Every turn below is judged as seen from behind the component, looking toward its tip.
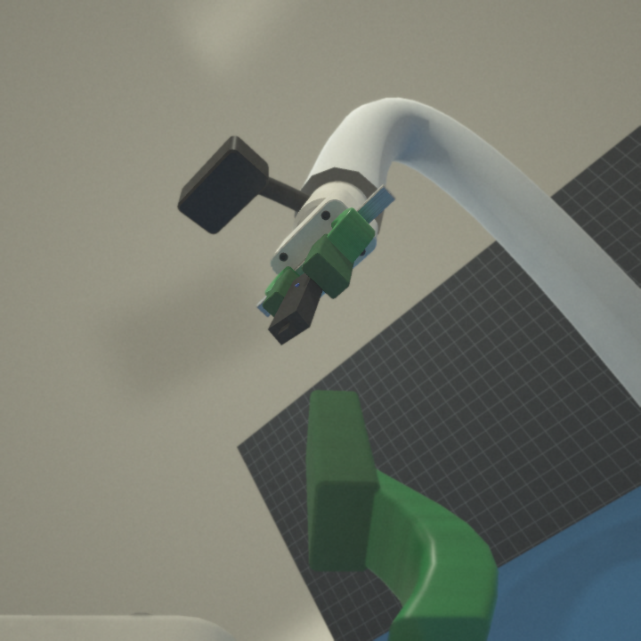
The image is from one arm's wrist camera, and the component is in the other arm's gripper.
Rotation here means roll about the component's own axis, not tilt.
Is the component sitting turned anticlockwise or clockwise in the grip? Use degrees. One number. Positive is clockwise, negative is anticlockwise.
-8
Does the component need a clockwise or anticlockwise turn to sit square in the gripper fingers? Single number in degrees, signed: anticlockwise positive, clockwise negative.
-8
